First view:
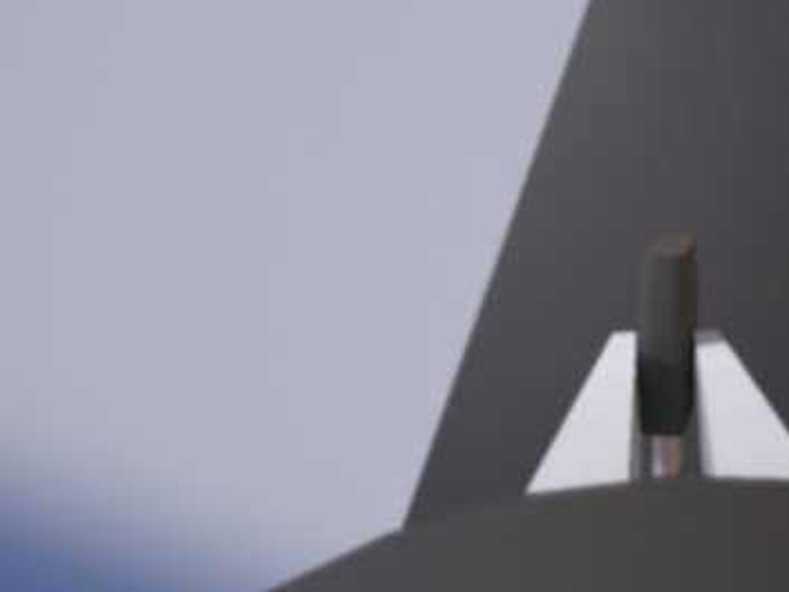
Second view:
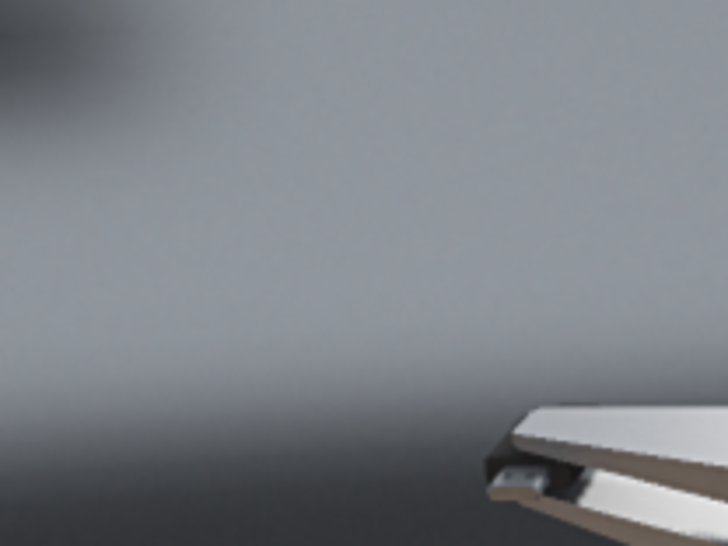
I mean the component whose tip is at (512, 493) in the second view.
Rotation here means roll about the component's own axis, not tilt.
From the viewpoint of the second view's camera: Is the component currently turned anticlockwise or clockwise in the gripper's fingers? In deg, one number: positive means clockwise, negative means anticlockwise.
-8
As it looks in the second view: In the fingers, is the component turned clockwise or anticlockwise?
Anticlockwise
